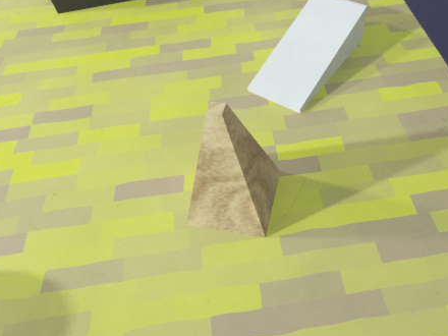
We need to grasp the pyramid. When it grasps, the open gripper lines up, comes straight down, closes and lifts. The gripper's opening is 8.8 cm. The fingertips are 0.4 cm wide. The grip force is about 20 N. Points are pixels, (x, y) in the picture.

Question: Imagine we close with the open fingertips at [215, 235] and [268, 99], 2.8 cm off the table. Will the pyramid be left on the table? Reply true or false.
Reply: false
